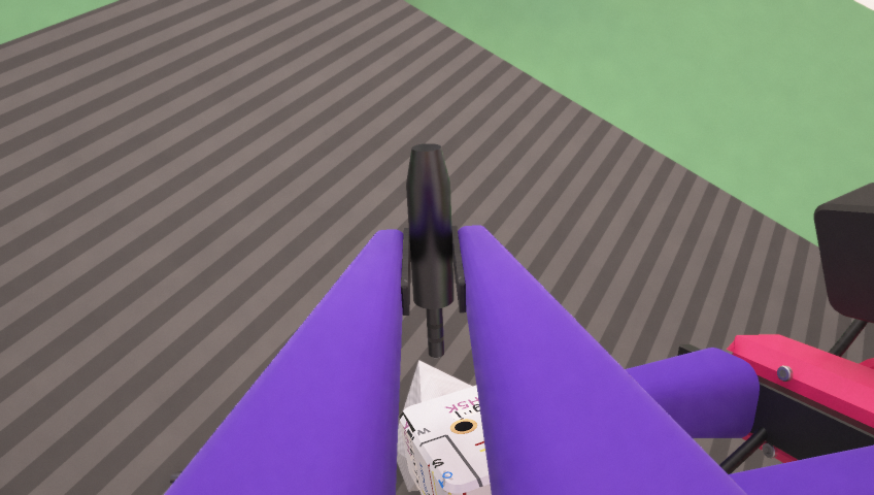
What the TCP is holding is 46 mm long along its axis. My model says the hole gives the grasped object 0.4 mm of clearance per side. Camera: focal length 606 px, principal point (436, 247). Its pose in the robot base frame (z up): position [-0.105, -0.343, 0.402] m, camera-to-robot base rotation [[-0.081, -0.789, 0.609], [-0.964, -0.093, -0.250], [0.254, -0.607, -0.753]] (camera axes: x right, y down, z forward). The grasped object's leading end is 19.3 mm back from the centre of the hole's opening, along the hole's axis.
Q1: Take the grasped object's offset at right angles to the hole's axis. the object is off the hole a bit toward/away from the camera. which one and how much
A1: toward, 2 mm
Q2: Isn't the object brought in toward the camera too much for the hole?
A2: Yes
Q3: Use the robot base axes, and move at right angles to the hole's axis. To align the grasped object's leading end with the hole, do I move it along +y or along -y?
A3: -y
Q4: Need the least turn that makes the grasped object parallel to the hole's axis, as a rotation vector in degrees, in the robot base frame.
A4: [-5, 11, 0]
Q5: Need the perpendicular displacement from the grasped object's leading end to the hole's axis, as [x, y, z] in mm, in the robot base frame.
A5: [1.7, -3.6, 0.0]
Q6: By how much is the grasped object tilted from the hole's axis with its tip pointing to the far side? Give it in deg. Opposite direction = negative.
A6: 11
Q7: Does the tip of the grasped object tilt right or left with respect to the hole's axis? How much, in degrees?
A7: 6° left
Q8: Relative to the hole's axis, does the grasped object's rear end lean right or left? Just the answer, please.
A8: Right
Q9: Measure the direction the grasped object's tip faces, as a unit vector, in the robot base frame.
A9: [-0.47, -0.23, -0.85]
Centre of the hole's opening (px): (463, 426)
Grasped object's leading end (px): (436, 355)
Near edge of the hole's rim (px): (464, 431)
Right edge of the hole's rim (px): (472, 424)
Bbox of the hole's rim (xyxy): [454, 421, 473, 431]
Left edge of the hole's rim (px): (454, 428)
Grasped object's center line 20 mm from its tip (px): (432, 273)
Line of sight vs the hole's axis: 59°
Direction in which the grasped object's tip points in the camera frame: [0.04, 0.91, 0.41]
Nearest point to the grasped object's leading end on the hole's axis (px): (451, 349)
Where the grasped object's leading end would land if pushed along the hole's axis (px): (449, 433)
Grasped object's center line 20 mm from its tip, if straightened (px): (422, 267)
